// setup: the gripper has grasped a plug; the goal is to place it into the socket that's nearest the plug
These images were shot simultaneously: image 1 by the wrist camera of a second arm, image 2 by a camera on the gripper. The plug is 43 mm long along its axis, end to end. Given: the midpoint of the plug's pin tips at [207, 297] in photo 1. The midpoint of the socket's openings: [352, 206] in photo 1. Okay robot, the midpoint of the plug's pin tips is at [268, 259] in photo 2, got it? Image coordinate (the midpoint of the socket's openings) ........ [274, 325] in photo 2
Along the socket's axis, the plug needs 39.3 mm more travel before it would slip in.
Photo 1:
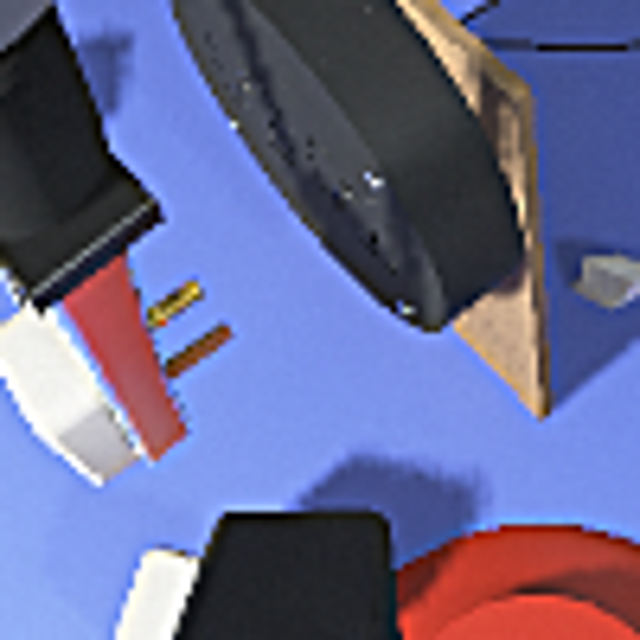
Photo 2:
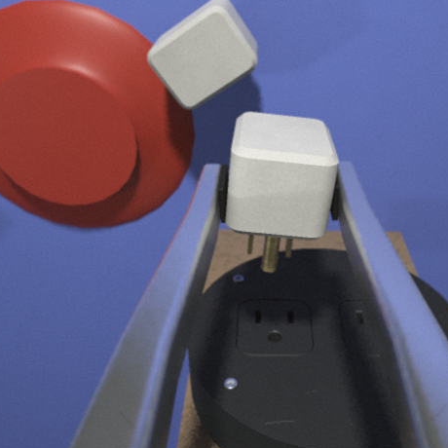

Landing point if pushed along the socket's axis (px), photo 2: [266, 347]
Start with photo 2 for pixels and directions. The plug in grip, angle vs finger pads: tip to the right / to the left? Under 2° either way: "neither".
Left
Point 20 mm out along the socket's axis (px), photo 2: [275, 284]
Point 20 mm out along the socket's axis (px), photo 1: [281, 259]
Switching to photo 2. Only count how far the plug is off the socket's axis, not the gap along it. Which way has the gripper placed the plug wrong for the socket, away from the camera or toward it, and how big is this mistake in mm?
Toward the camera, 12 mm.
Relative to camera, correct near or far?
Far
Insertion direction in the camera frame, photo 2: [-0.03, 0.86, 0.51]
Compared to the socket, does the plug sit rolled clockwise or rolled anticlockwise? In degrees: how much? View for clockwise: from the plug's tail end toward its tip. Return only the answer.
Clockwise, 1°
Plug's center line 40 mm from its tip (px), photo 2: [283, 142]
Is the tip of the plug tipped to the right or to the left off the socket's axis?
Left
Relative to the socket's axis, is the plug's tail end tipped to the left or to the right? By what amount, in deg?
Right, 5°
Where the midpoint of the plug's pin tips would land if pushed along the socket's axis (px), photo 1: [353, 188]
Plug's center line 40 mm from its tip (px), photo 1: [53, 406]
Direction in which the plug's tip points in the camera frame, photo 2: [-0.12, 0.89, 0.44]
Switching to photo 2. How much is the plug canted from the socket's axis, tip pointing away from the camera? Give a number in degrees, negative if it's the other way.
-4
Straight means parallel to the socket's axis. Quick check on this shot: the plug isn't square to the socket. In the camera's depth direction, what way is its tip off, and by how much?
Toward the camera, 4°
